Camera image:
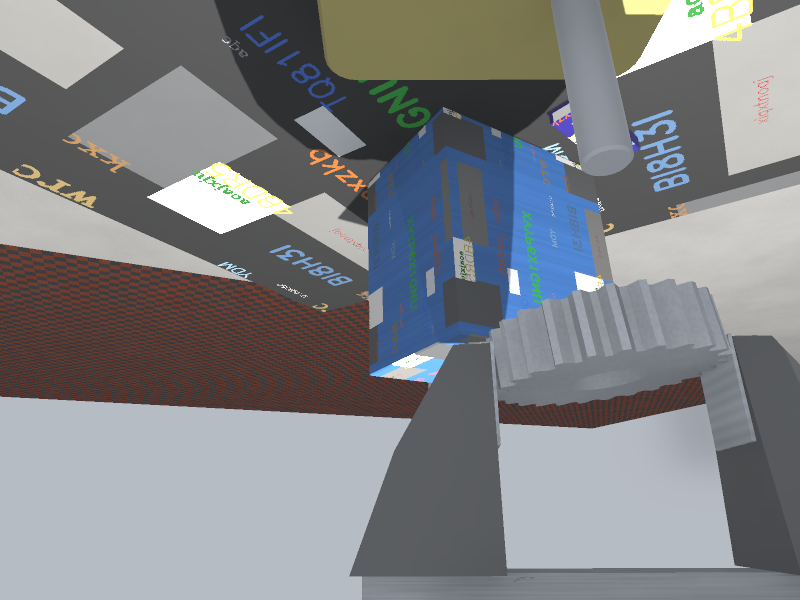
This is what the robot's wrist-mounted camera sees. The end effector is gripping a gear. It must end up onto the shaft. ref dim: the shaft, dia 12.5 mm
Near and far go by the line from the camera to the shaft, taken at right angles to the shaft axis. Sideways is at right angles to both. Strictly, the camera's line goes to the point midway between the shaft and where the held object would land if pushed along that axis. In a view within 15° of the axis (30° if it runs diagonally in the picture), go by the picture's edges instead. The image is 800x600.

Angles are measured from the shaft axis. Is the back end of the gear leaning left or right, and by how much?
Right, 4°
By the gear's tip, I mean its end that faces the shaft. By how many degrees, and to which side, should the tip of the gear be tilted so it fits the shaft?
4° to the right
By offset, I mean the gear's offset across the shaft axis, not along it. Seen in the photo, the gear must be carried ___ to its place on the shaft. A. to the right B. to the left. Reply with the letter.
A
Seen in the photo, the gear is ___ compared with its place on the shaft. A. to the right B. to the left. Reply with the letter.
B
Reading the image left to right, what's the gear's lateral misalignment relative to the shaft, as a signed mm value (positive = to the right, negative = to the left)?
-9.4 mm
